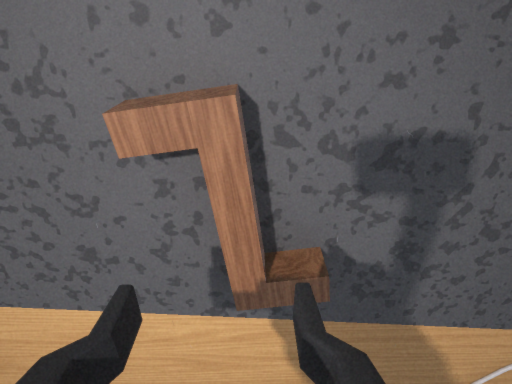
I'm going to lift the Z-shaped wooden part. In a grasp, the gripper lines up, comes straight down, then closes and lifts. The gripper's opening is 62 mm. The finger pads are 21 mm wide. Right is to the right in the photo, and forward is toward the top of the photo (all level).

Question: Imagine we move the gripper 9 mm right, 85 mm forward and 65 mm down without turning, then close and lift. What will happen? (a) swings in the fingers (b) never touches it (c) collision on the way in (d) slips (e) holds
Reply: b
